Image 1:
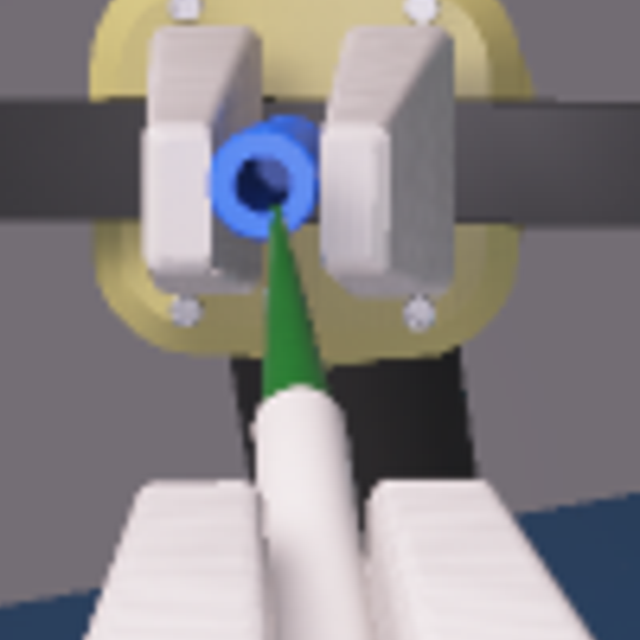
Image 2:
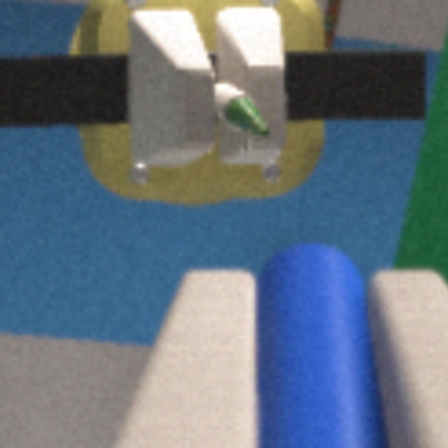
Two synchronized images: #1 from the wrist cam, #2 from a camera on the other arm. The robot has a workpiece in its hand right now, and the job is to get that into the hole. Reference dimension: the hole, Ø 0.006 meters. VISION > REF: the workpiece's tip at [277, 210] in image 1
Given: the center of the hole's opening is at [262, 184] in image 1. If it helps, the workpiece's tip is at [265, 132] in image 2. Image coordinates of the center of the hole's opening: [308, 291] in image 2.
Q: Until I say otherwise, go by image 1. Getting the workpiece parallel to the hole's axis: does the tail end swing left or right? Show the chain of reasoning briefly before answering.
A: Leading end at [277, 210]
50 mm back along its center line: [304, 474]
If it were straight, that would be at [233, 264]
The difference has a component of 69.8 px right
At about 16.01 px/mm, that's 69.8 / 16.01 = 4.4 mm
Its tail end leans asin(4.4 / 50) = 5° that way, so its leading end points left
Final answer: left
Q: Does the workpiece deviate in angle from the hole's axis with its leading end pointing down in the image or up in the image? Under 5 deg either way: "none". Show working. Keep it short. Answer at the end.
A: Leading end at [277, 210]
50 mm back along its center line: [304, 474]
If it were straight, that would be at [233, 264]
The difference has a component of 213.7 px down in the image
At about 15.87 px/mm, that's 213.7 / 15.87 = 13.5 mm
Its tail end leans asin(13.5 / 50) = 16° that way, so its leading end points up in the image
Final answer: up
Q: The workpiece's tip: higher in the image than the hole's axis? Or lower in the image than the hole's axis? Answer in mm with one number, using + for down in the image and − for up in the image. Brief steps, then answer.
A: Leading end at [277, 210], hole at [262, 184]
Gap along the axis ≈ 46.8 mm
Pushed straight in, it lands at [301, 179]
Its miss has a component of 5.4 px up in the image
Scale that way ≈ 9.7 px/mm
Offset = 5.4 / 9.7 = 0.6 mm
Final answer: -0.6
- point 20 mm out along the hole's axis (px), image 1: [250, 196]
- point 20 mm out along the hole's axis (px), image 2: [301, 215]
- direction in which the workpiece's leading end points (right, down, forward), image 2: [0.10, 0.20, -0.98]
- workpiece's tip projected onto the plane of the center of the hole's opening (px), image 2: [270, 287]
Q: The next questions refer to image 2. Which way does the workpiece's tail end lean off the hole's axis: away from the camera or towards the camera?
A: away
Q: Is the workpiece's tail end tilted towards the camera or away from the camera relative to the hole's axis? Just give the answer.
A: away
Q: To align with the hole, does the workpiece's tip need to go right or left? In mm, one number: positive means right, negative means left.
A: 3.9
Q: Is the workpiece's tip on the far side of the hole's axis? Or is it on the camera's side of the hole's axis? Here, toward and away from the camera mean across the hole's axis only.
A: camera's side
